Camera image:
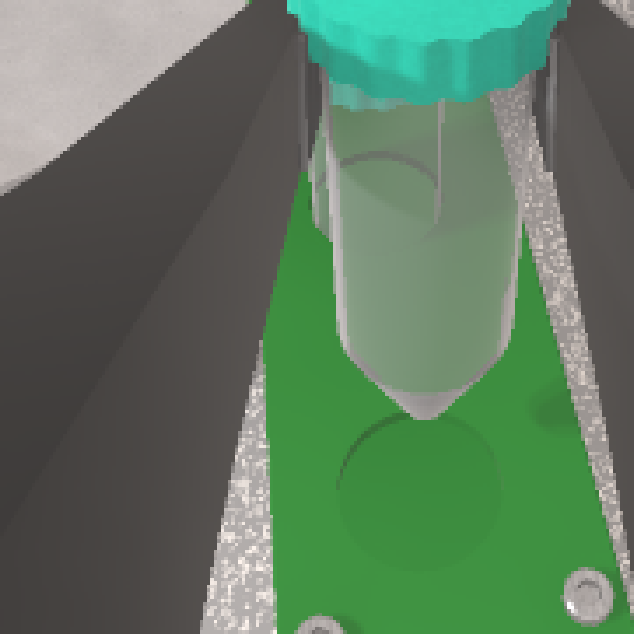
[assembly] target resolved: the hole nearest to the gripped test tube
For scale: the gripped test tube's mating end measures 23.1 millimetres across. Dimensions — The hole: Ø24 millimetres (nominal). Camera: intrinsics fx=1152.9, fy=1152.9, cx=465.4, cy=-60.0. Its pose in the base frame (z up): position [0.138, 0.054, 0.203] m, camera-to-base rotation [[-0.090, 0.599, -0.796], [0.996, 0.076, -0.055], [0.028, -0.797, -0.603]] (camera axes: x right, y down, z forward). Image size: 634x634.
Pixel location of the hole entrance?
(420, 486)
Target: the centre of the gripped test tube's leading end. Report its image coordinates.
(424, 401)
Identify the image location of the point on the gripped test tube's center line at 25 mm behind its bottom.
(425, 294)
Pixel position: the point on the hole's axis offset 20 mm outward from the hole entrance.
(421, 410)
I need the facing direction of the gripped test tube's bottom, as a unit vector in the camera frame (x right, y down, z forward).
[-0.03, 0.80, 0.60]
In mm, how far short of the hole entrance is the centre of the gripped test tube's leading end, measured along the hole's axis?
13.3 mm
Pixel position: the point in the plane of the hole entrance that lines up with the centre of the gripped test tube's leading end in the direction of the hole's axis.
(424, 451)
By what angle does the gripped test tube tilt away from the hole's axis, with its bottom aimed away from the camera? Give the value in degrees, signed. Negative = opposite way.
0
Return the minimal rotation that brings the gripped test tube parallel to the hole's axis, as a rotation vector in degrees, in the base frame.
[0, 0, 0]
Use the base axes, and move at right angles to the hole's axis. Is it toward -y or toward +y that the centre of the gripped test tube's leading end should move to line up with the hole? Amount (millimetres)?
0.1 mm +y
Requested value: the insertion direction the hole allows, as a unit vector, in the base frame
[0.00, 0.00, -1.00]
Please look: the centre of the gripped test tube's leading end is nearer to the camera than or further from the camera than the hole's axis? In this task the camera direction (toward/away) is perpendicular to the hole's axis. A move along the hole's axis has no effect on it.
further
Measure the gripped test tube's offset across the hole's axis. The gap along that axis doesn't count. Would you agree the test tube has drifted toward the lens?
No
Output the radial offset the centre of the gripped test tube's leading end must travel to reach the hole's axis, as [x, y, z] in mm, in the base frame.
[5.4, 0.1, 0.0]
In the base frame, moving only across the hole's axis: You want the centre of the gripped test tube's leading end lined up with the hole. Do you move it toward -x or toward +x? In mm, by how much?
5.4 mm +x
